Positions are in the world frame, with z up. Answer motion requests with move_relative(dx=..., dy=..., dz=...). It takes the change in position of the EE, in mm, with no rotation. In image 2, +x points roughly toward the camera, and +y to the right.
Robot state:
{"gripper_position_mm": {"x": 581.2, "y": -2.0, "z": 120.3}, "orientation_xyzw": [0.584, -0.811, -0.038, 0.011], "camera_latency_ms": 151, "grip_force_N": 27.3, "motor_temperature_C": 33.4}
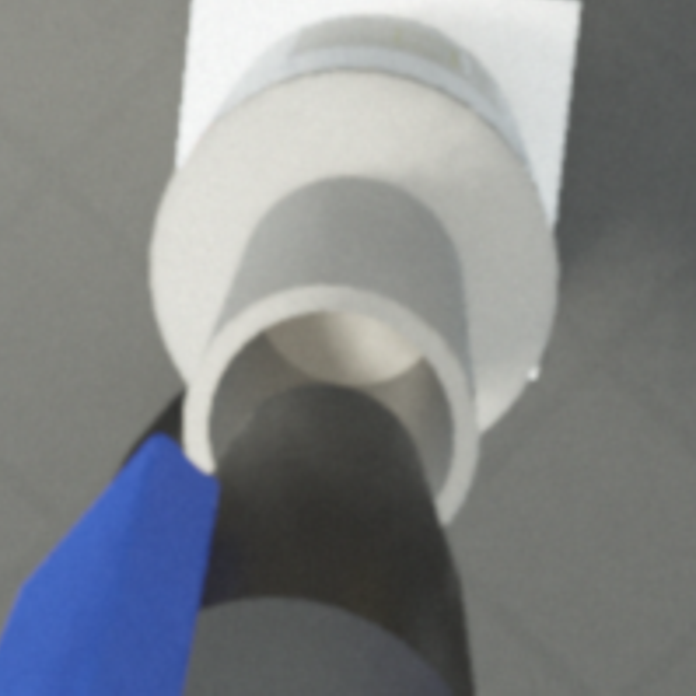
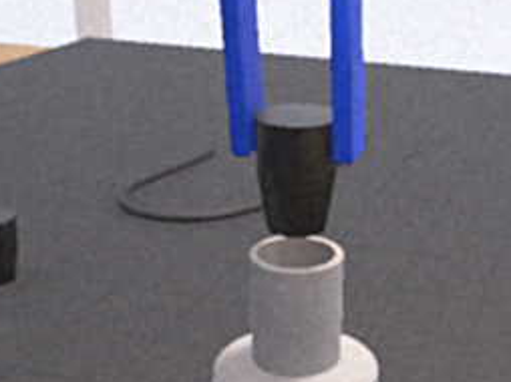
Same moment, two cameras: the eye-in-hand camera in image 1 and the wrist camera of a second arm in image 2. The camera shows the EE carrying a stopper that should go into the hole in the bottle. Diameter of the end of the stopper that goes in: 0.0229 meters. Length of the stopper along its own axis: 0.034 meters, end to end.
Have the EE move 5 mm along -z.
move_relative(dx=0.0, dy=0.0, dz=-5.0)
